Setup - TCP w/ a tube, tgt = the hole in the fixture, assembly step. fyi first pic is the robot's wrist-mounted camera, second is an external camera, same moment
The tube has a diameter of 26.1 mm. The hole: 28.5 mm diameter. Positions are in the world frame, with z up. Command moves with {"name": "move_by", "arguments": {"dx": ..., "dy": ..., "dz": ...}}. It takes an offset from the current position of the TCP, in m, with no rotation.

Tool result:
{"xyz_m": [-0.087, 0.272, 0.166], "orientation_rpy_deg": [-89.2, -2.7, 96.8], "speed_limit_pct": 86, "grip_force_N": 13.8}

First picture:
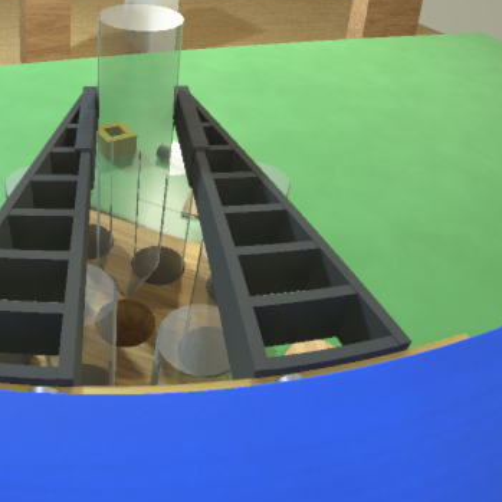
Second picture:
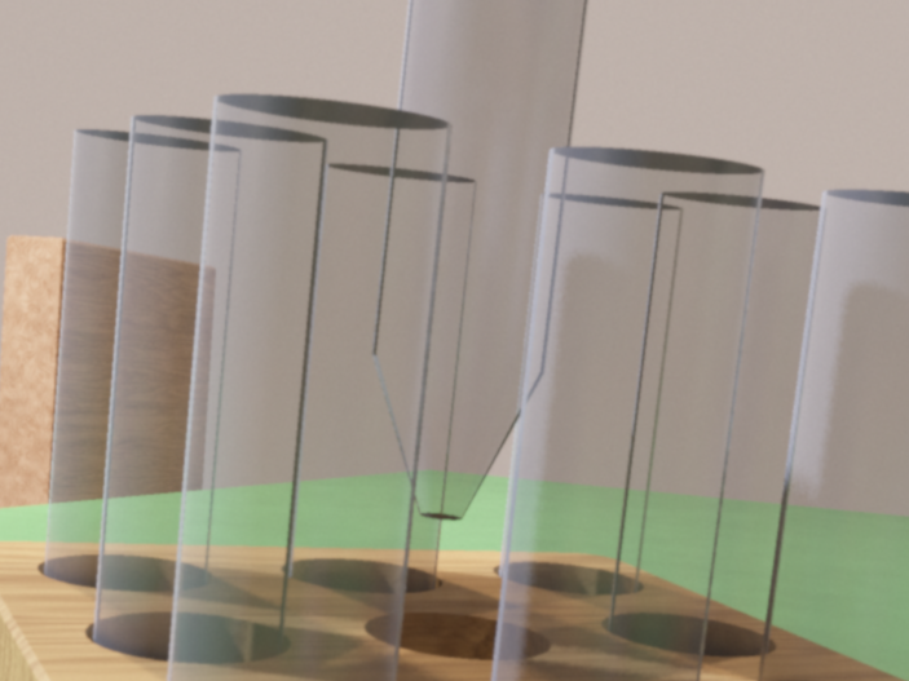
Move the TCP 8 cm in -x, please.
{"name": "move_by", "arguments": {"dx": -0.080, "dy": 0.000, "dz": 0.000}}
